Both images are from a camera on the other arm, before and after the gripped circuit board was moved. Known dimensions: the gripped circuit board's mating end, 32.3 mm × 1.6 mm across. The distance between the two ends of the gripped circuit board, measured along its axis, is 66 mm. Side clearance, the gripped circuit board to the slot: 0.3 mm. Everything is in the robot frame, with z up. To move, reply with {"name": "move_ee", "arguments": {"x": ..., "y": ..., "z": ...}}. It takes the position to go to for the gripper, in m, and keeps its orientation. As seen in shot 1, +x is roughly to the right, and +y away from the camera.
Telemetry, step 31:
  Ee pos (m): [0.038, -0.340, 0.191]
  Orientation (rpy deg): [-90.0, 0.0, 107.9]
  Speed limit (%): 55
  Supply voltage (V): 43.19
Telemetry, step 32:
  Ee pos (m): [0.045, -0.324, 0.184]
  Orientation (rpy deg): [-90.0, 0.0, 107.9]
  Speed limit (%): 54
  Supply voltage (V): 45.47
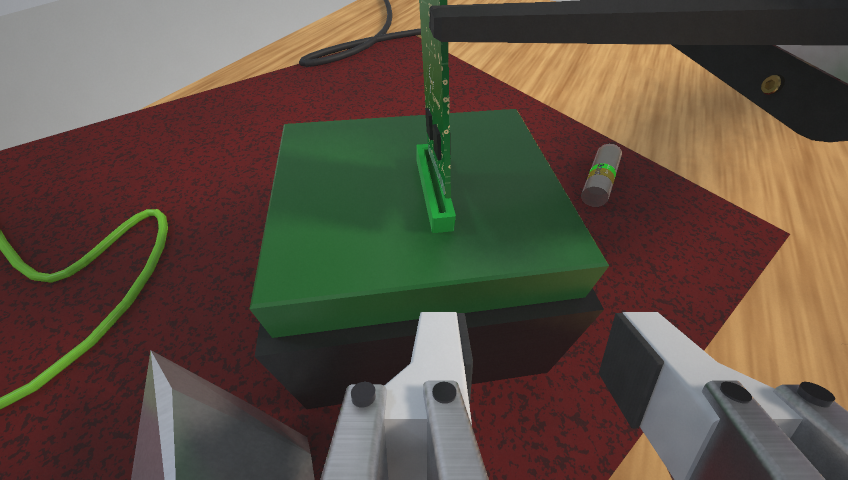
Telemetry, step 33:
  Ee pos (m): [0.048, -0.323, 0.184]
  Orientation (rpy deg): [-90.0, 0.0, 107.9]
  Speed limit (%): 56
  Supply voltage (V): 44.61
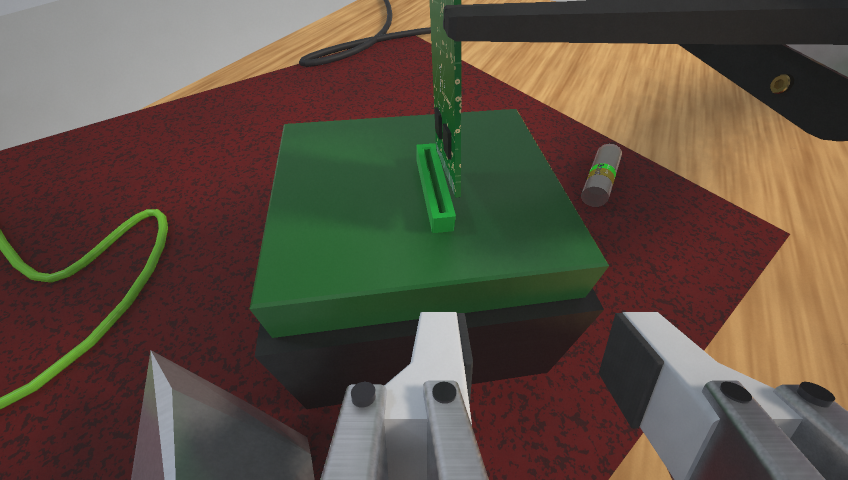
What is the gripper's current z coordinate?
0.184 m

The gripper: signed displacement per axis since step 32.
[0.003, 0.001, 0.000]
